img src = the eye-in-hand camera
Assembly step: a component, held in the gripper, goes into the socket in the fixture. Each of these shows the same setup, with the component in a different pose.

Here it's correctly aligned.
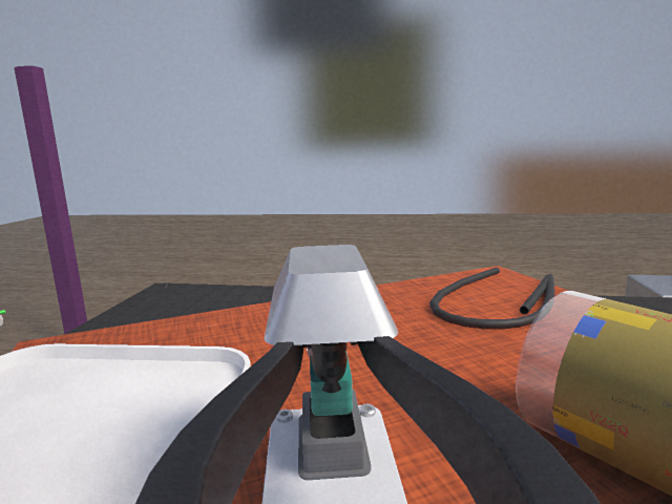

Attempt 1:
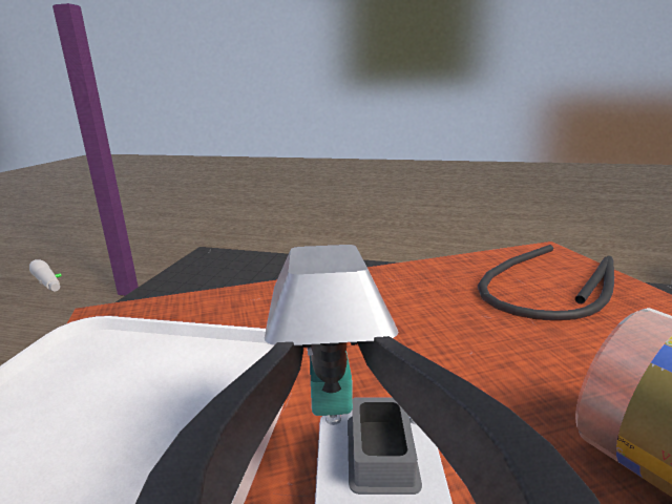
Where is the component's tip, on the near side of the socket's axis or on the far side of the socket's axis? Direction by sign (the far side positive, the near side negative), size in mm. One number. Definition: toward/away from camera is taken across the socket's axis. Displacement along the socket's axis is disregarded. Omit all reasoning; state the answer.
3
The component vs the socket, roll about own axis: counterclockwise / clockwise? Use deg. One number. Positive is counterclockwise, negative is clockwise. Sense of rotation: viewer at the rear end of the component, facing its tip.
5
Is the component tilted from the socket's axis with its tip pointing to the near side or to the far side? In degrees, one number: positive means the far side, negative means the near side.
-7
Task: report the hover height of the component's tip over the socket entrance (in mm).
12 mm
